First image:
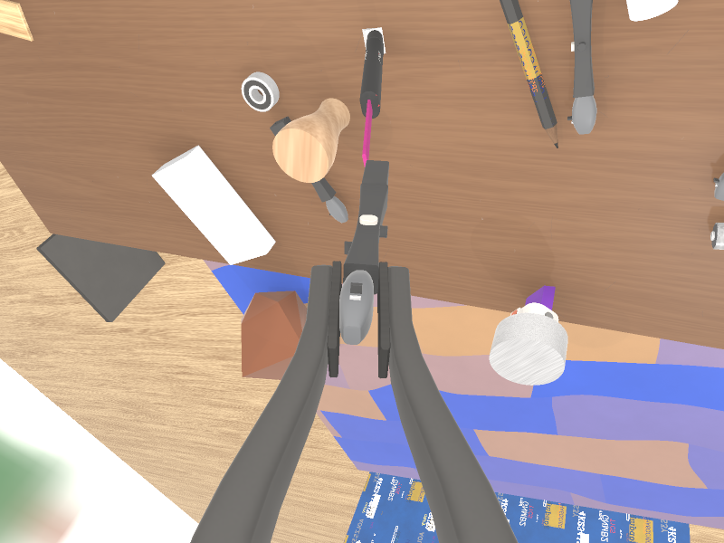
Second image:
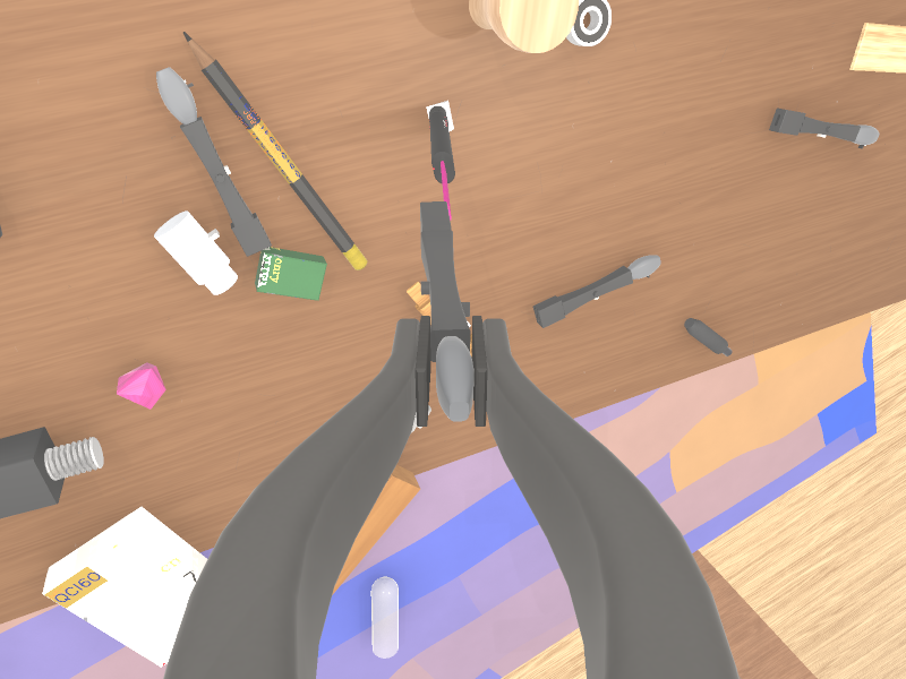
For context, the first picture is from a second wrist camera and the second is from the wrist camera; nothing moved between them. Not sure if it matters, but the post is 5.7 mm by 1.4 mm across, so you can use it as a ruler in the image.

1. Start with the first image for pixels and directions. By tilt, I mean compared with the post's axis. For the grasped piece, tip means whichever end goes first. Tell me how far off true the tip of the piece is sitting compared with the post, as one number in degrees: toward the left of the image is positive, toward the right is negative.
-3°
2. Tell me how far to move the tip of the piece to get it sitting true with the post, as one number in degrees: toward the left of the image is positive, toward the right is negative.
3°
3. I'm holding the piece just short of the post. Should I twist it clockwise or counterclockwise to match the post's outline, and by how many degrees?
Counterclockwise, 12 degrees.
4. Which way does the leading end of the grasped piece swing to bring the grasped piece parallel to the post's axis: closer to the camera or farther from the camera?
Closer
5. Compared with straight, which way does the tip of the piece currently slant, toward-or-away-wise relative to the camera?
Away from the camera
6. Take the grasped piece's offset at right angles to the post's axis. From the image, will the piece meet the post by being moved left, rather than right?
Yes
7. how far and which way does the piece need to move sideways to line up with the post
4.5 mm left
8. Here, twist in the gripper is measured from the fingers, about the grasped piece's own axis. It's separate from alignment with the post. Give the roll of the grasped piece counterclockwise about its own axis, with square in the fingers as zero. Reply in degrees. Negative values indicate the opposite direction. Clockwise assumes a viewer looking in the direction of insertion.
-1
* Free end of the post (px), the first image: (365, 161)
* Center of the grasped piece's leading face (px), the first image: (377, 177)
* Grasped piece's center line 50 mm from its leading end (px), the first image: (364, 256)
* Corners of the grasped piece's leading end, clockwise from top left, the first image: (366, 159), (389, 161), (387, 193), (365, 192)
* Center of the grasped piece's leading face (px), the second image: (433, 220)
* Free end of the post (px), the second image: (447, 212)
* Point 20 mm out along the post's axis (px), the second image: (450, 237)
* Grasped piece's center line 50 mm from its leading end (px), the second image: (446, 319)
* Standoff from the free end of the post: 8.9 mm
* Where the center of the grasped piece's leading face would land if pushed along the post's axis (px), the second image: (433, 209)
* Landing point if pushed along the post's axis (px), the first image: (377, 163)
